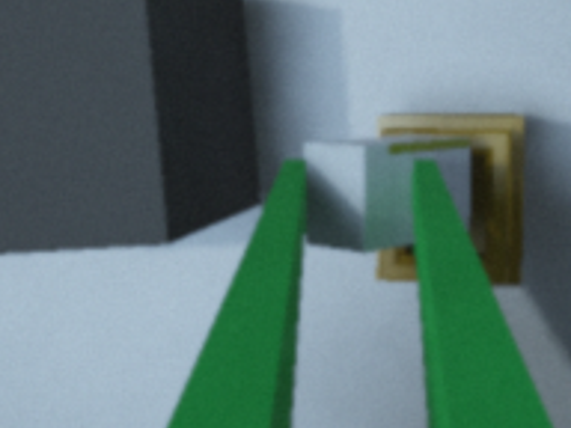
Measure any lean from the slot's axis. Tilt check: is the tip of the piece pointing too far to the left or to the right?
right
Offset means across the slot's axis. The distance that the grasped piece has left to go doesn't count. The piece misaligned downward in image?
No
